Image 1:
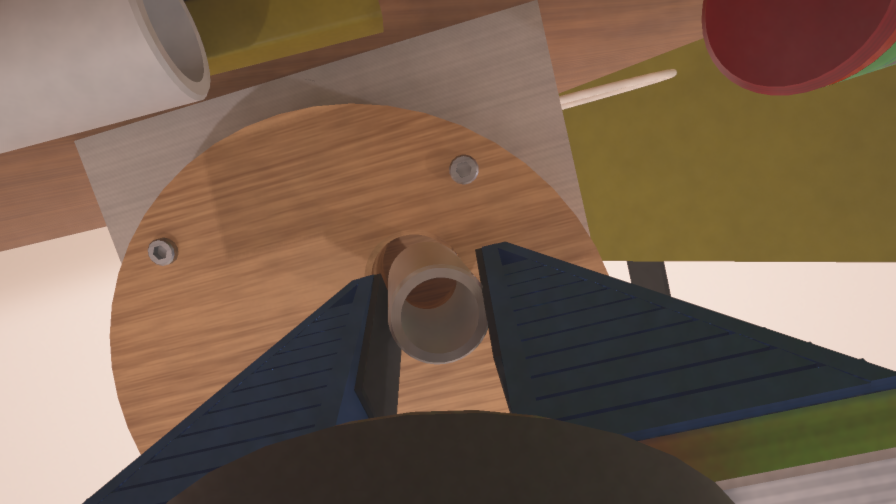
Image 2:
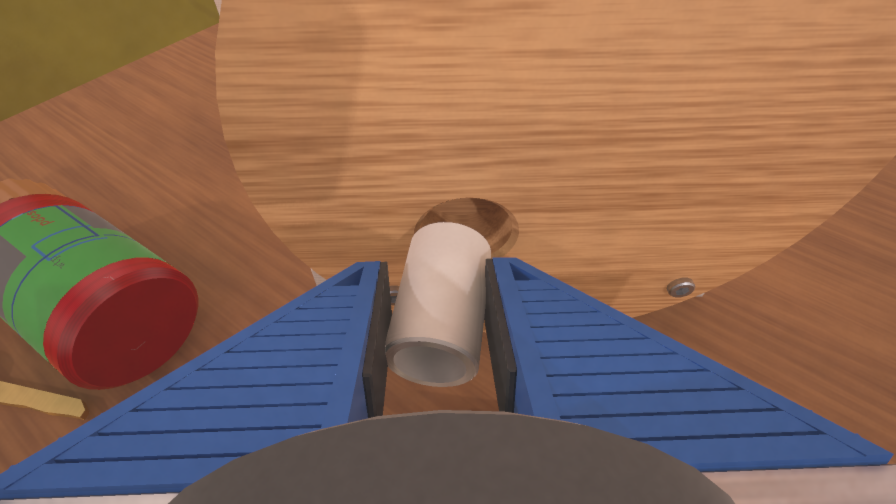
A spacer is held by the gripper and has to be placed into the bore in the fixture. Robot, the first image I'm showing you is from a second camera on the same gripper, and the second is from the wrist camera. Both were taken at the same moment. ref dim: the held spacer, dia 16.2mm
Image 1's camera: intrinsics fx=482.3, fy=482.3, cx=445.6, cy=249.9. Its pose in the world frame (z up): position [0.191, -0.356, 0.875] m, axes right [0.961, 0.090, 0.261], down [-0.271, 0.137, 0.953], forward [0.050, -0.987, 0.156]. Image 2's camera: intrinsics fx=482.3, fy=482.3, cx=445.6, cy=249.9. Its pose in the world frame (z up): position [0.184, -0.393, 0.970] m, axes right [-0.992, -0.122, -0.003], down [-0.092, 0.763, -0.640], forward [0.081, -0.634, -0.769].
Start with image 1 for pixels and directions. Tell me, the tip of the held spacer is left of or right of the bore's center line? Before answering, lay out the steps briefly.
Tip at (427, 280), bore at (414, 279)
Gap along the axis ≈ 4.1 mm
Pushed straight in, it lands at (429, 276)
Its miss has a component of 15.3 px right
Scale that way ≈ 4.61 px/mm
Offset = 15.3 / 4.61 = 3.3 mm
Final answer: Right
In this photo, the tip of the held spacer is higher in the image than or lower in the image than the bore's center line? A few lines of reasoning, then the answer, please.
Tip at (427, 280), bore at (414, 279)
Gap along the axis ≈ 4.1 mm
Pushed straight in, it lands at (429, 276)
Its miss has a component of 3.4 px up in the image
Scale that way ≈ 4.51 px/mm
Offset = 3.4 / 4.51 = 0.8 mm
Final answer: Higher
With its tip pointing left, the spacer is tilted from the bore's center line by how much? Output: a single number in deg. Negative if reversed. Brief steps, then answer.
Tip at (427, 280)
20 mm back along its center line: (436, 306)
If it were straight, that would be at (416, 309)
The difference has a component of 20.7 px right
At about 5.98 px/mm, that's 20.7 / 5.98 = 3.5 mm
Its tail end leans asin(3.5 / 20) = 10° that way, so its tip points left
Final answer: 10
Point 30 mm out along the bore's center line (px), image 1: (390, 324)
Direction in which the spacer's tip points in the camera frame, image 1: [-0.12, -0.15, 0.98]
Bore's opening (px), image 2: (466, 235)
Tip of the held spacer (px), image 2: (450, 250)
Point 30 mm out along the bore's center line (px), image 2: (476, 370)
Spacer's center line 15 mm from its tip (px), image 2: (439, 313)
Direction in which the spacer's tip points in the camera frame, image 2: [0.14, -0.75, 0.65]
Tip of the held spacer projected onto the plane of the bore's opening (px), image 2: (449, 235)
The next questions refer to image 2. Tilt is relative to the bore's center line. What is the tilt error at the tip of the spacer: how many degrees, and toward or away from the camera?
2° away from the camera
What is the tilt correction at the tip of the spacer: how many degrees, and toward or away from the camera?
2° toward the camera
